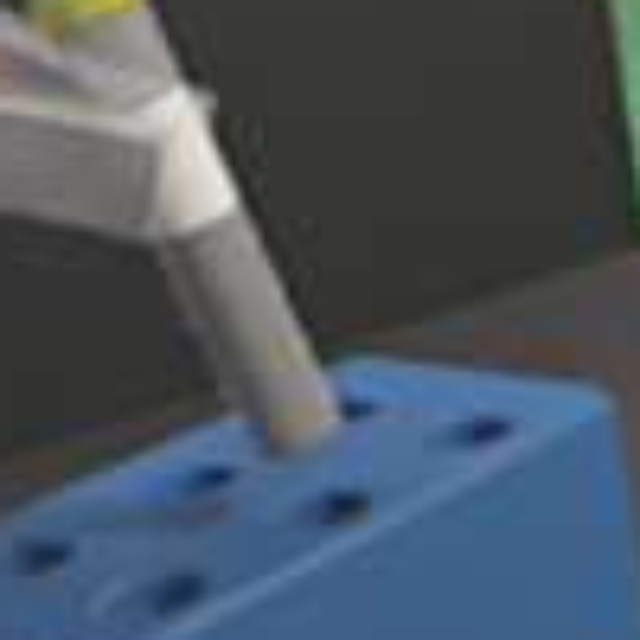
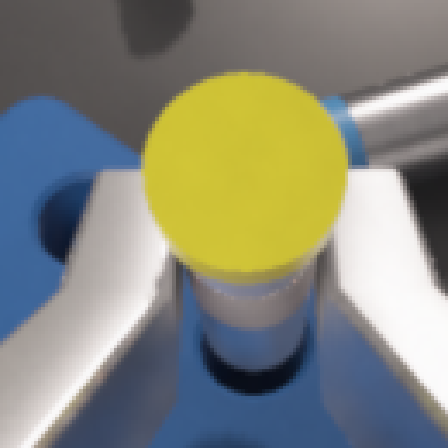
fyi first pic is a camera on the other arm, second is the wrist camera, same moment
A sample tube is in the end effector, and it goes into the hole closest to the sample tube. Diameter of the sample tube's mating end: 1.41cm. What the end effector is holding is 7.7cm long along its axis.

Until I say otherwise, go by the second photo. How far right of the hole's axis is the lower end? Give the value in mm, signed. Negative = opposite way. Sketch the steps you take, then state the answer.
Lower end at [254, 320], hole at [253, 343]
Gap along the axis ≈ 10.7 mm
Pushed straight in, it lands at [253, 349]
Its miss has a component of 0.3 px right
Scale that way ≈ 6.78 px/mm
Offset = 0.3 / 6.78 = 0.0 mm
So: 0.0
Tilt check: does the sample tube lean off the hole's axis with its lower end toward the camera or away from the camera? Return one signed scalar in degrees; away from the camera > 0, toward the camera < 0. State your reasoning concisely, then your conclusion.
Lower end at [254, 320]
50 mm back along its center line: [249, 242]
If it were straight, that would be at [258, 136]
The difference has a component of 99.4 px toward the camera
At about 8.47 px/mm, that's 99.4 / 8.47 = 11.7 mm
Its back end leans asin(11.7 / 50) = 14° that way, so its lower end points away from the camera
So: 14
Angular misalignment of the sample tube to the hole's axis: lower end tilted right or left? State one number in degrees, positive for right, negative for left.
1
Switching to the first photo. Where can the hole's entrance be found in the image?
[319, 506]
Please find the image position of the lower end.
[299, 443]
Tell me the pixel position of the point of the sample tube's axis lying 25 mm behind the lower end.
[230, 297]
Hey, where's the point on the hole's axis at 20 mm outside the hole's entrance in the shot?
[293, 385]
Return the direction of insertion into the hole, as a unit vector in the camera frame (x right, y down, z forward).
[0.16, 0.94, 0.29]
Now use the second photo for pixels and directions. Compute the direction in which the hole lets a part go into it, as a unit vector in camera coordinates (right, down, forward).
[0.00, 0.48, 0.88]
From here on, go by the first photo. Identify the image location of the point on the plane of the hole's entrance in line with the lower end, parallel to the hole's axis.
[313, 507]
